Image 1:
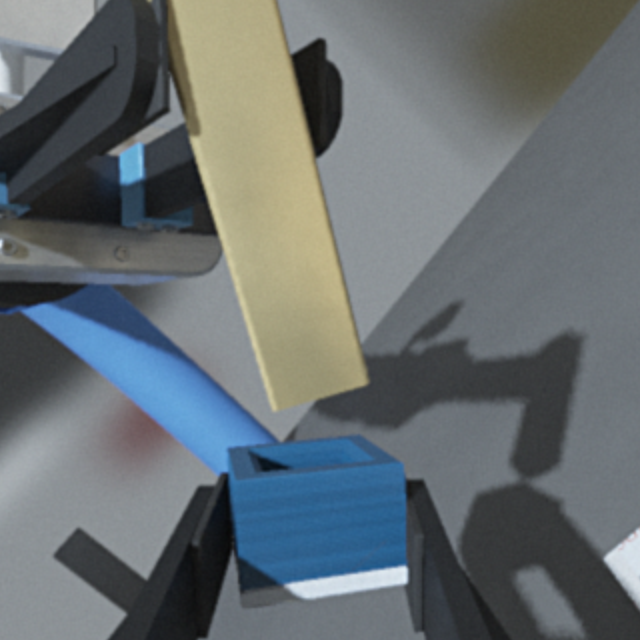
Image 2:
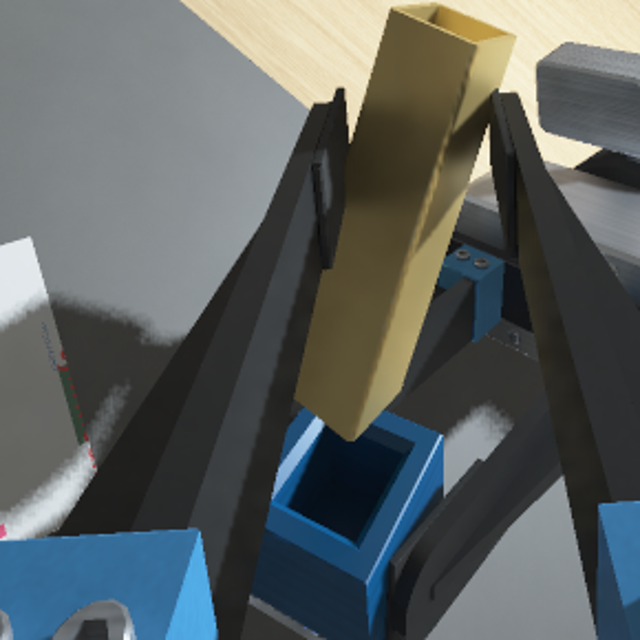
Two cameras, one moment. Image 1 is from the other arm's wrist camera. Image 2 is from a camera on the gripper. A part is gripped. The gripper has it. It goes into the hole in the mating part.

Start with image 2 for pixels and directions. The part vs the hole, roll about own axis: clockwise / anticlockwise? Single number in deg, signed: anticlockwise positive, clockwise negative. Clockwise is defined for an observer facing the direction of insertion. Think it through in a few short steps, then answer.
Across its tip, its midline runs from [307, 359] to [378, 414]
Matched to the hole, that would run from [305, 361] to [380, 412]
So it's rolled about 5° clockwise
Answer: -5
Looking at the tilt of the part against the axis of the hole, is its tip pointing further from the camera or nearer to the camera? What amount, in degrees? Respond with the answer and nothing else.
1° nearer
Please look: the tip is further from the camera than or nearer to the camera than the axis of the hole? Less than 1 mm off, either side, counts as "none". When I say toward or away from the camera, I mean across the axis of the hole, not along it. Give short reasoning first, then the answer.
Image 2: tip at [342, 386], hole at [339, 469]
Image 1: tip at [315, 381], hole at [306, 454]
Let g be the gap along the axis, d the offset away from image 2's camera, and s the offset to the right in image 2
s ≈ 1.6 mm
In image 2 it looks 14.4 mm out along the axis: 0.64 g + 0.77 d - 0.01 s = 14.4
In image 1 it looks 14.8 mm out along the axis: 0.98 g - 0.15 d - 0.15 s = 14.8
Solving: g = 16.2 mm, d = 5.3 mm
Answer: further
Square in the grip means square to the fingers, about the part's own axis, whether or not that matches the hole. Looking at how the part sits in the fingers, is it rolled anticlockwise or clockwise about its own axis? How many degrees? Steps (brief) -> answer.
Across its tip, its midline runs from [307, 359] to [378, 414]
Square in the fingers, that would run from [297, 375] to [386, 397]
So it's rolled about 30° clockwise
Answer: 30° clockwise
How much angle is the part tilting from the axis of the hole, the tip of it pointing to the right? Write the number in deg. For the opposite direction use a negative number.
-18
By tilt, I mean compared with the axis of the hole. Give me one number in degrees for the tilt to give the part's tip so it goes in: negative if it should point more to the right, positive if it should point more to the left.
-18°
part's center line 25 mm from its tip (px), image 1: [283, 266]
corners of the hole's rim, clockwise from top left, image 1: [255, 449], [341, 441], [363, 459], [265, 469]
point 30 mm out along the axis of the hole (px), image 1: [298, 316]
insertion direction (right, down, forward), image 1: [0.05, 1.00, 0.06]
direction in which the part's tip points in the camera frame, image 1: [0.24, 0.92, 0.31]
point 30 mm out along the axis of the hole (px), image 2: [332, 354]
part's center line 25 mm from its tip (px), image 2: [373, 286]
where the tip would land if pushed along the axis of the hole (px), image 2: [345, 445]
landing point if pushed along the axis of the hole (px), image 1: [319, 458]
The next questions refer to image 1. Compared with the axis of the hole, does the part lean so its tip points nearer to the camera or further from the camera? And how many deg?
14° further
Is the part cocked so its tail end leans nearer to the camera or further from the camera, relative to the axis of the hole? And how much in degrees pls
14° nearer
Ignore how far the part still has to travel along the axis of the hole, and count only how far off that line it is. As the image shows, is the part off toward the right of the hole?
Yes
